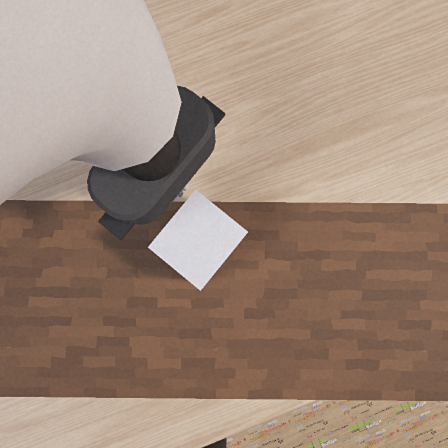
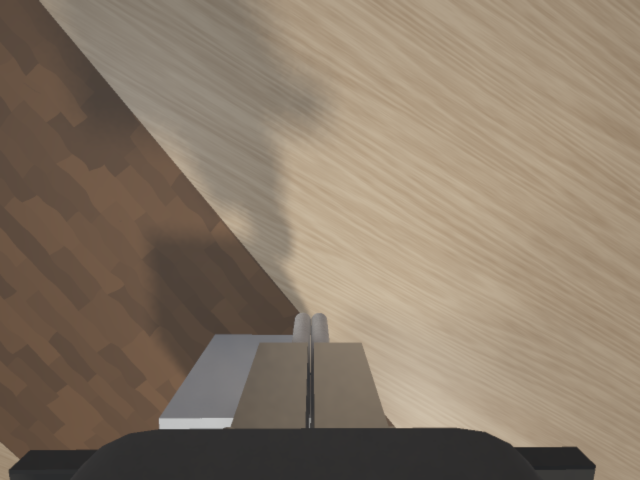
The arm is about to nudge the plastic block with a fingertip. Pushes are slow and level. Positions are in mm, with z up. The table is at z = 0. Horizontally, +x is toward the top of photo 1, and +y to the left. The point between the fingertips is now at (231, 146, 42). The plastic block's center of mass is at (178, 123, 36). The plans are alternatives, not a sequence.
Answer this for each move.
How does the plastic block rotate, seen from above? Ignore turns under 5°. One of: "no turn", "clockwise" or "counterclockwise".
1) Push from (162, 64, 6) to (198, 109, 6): counterclockwise
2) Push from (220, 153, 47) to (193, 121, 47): clockwise
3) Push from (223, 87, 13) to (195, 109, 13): no turn
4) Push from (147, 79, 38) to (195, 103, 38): counterclockwise
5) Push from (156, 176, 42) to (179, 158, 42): clockwise
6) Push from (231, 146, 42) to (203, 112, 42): clockwise
